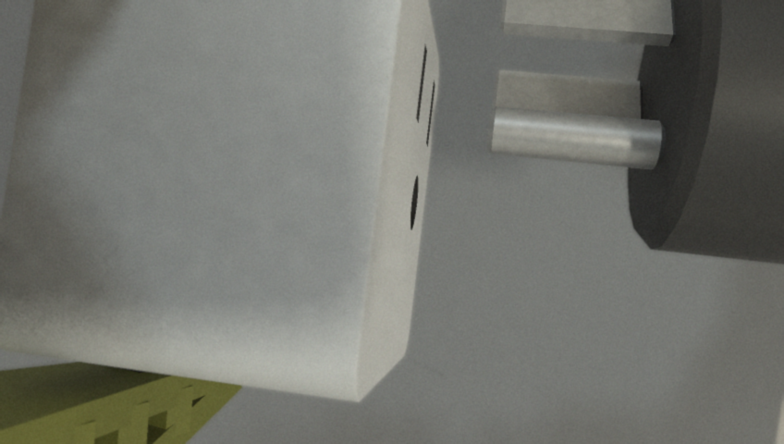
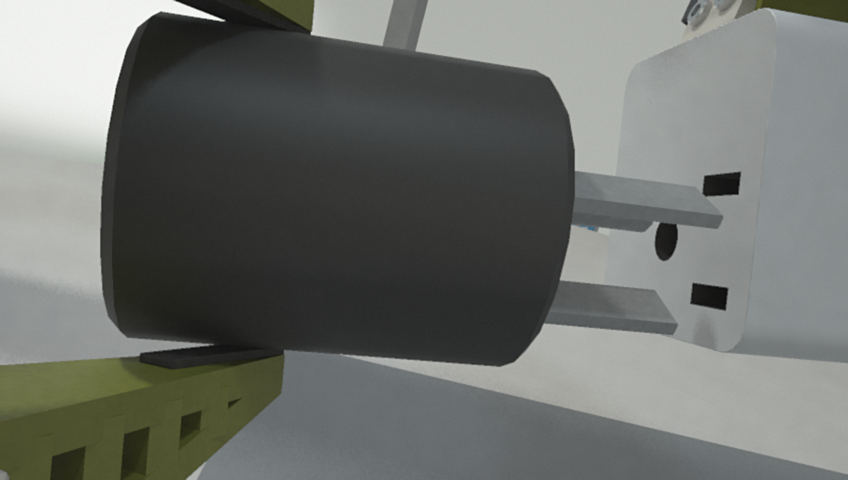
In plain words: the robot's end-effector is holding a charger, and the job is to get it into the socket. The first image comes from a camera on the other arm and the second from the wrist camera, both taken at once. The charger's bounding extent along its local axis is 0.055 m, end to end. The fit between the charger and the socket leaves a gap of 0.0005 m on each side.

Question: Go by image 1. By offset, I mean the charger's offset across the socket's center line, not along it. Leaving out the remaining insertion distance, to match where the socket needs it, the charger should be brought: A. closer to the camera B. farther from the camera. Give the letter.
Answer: A
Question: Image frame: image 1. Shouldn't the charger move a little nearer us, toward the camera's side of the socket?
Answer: Yes
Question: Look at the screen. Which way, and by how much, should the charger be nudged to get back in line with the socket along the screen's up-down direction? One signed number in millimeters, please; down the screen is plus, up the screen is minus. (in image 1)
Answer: +6.9 mm
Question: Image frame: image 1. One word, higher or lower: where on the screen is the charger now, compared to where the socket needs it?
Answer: higher
